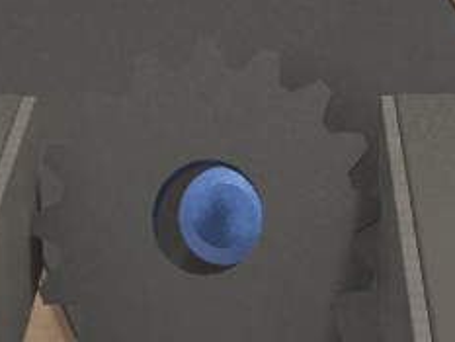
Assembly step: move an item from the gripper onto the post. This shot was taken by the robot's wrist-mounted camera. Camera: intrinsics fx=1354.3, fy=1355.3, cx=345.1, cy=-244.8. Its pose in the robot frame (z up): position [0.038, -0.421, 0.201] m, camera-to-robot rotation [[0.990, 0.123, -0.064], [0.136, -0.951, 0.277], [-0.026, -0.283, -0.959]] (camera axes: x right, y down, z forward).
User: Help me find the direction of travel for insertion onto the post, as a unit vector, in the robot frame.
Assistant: [0.00, 0.00, -1.00]

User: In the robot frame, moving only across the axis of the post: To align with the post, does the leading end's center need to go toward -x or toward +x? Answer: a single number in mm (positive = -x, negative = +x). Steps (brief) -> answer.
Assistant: Move to the right ≈ 0.0 mm, along [0.99, 0.14, 0.00]
Move toward the bottom of the picture ≈ 0.0 mm, along [0.14, -0.99, 0.00]
x: 0.0 × 0.99 + 0.0 × 0.14 = 0.0 mm
=> 0.0

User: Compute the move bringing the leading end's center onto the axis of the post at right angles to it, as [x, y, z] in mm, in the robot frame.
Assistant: [0.0, 0.0, 0.0]

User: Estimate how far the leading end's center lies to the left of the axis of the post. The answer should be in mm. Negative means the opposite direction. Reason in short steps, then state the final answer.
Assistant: Leading end at (210, 220), post at (223, 215)
Gap along the axis ≈ 13.0 mm
Pushed straight on, it lands at (223, 215)
Its miss has a component of 0.1 px to the left
Scale that way ≈ 8.48 px/mm
Offset = 0.1 / 8.48 = 0.0 mm
=> 0.0

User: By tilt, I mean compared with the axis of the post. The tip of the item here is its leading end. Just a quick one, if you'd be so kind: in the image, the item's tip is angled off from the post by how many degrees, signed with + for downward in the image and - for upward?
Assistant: +6°
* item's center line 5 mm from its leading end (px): (208, 217)
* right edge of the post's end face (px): (254, 215)
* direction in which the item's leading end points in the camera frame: [-0.05, 0.38, 0.92]
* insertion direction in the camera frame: [0.03, 0.28, 0.96]
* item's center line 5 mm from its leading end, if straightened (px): (204, 222)
